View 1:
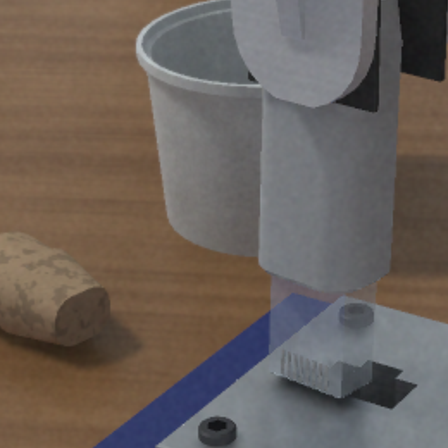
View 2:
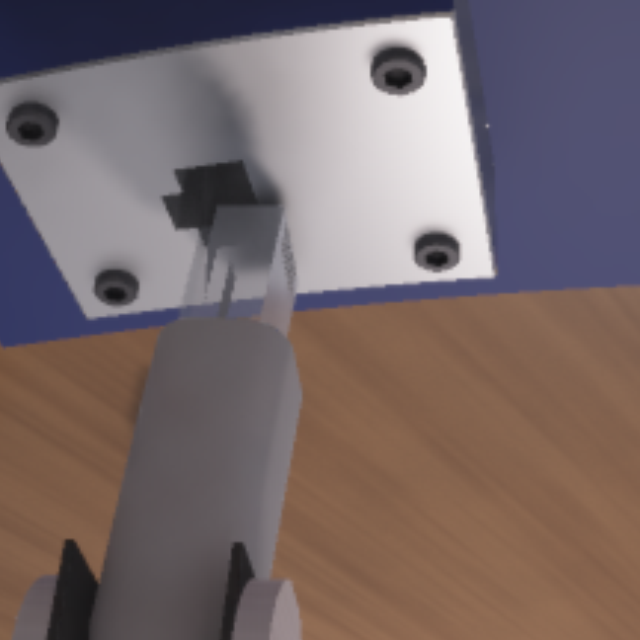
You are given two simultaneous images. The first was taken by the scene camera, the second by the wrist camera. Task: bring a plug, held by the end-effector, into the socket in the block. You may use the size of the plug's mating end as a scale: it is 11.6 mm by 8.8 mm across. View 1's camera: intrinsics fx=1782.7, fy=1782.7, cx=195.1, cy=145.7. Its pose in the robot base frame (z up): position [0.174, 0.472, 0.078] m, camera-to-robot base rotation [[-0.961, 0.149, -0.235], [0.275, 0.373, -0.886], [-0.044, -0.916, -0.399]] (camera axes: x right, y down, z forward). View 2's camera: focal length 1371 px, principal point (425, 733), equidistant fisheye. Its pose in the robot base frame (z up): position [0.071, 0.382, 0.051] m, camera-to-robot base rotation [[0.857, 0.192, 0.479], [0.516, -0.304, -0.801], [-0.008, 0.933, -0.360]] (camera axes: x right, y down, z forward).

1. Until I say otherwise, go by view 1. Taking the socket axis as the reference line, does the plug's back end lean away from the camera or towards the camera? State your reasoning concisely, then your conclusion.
Leading end at (319, 377)
30 mm back along its center line: (328, 157)
If it were straight, that would be at (315, 164)
The difference has a component of 8.4 px away from the camera
At about 3.34 px/mm, that's 8.4 / 3.34 = 2.5 mm
Its back end leans asin(2.5 / 30) = 5° that way, so its leading end points towards the camera
Answer: away
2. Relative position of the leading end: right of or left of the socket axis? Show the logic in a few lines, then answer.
Leading end at (319, 377), socket at (364, 384)
Gap along the axis ≈ 0.7 mm
Pushed straight in, it lands at (319, 382)
Its miss has a component of 44.7 px left
Scale that way ≈ 7.82 px/mm
Offset = 44.7 / 7.82 = 5.7 mm
Answer: left
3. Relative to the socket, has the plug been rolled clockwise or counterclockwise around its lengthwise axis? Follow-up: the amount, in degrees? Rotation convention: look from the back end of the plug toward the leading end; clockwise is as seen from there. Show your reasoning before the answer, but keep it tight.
Across its leading end, its midline runs from (284, 364) to (356, 391)
Matched to the socket, that would run from (281, 365) to (358, 389)
So it's rolled about 6° clockwise
Answer: clockwise, 6°
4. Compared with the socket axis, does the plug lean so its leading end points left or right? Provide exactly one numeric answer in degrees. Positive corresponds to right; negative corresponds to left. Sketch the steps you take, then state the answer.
Leading end at (319, 377)
30 mm back along its center line: (328, 157)
If it were straight, that would be at (315, 164)
The difference has a component of 12.6 px right
At about 8.19 px/mm, that's 12.6 / 8.19 = 1.5 mm
Its back end leans asin(1.5 / 30) = 3° that way, so its leading end points left
Answer: -3
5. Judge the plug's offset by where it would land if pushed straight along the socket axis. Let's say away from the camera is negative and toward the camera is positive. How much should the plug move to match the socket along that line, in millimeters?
+0.6 mm
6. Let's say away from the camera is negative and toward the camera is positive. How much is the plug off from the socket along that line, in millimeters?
-0.6 mm
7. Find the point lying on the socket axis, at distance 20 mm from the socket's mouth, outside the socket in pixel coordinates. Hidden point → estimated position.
(363, 245)
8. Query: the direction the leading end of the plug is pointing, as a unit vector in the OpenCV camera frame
[-0.01, 0.95, 0.32]
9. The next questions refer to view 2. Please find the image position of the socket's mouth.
(223, 206)
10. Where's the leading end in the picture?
(259, 242)
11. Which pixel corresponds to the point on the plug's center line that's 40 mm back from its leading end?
(183, 601)
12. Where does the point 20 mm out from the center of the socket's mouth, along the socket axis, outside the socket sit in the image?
(203, 369)
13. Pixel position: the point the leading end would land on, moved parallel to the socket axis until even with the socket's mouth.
(260, 237)
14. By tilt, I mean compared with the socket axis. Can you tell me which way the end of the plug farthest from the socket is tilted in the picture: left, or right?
Left
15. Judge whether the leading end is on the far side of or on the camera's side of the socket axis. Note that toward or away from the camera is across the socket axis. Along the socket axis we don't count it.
far side
